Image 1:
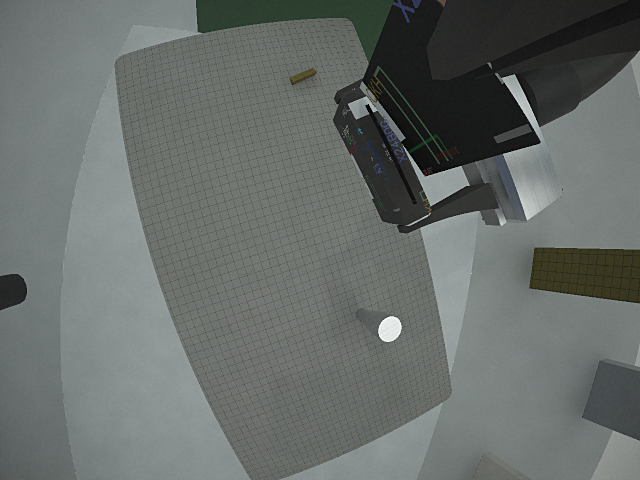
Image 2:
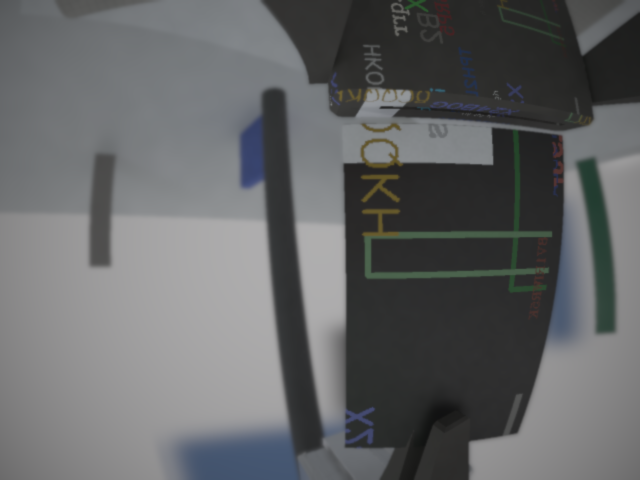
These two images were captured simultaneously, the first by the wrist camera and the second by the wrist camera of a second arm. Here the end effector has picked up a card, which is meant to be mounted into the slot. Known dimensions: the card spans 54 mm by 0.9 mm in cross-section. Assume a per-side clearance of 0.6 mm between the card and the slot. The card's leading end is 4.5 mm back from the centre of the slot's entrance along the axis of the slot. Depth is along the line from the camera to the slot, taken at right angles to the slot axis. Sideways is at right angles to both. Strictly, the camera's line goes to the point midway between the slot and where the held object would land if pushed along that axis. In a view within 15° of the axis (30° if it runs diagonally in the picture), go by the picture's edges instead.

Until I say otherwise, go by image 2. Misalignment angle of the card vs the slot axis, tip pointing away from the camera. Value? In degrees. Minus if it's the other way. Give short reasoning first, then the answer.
If it were straight, the card would be seen about 78° from end-on
It's seen about 79° from end-on
Its tail end leans 79 - 78 = 1° further from the camera, so its tip points nearer to the camera
=> -1
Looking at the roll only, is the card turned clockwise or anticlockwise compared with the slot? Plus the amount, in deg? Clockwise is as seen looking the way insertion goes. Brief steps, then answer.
Across its tip, its midline runs from (348, 123) to (557, 134)
Matched to the slot, that would run from (349, 119) to (547, 136)
So it's rolled about 10° anticlockwise
=> Anticlockwise, 10°
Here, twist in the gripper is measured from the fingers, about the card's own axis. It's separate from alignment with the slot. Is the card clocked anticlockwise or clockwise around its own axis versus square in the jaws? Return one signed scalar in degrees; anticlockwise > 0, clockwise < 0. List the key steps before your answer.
Across its tip, its midline runs from (348, 123) to (557, 134)
Square in the fingers, that would run from (367, 108) to (521, 139)
So it's rolled about 31° anticlockwise
=> 31
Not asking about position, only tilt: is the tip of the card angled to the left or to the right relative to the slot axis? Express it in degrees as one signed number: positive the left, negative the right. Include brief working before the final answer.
Tip at (464, 125)
50 mm back along its center line: (456, 340)
If it were straight, that would be at (463, 343)
The difference has a component of 7.7 px to the left
At about 4.02 px/mm, that's 7.7 / 4.02 = 1.9 mm
Its tail end leans asin(1.9 / 50) = 2° that way, so its tip points to the right
=> -2
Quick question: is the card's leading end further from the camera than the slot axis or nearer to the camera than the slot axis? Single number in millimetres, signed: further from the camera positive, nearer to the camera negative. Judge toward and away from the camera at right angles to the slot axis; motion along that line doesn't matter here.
-8.9
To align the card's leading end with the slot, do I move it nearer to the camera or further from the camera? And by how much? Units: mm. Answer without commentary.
Further, 8.9 mm
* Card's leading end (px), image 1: (393, 130)
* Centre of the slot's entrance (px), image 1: (391, 153)
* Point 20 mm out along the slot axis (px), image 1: (404, 145)
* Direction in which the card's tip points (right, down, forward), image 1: [-0.02, -0.09, 1.00]
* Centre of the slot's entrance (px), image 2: (487, 113)
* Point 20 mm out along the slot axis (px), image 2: (493, 195)
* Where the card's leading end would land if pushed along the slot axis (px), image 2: (461, 105)
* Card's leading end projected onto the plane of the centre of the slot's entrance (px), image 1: (390, 132)
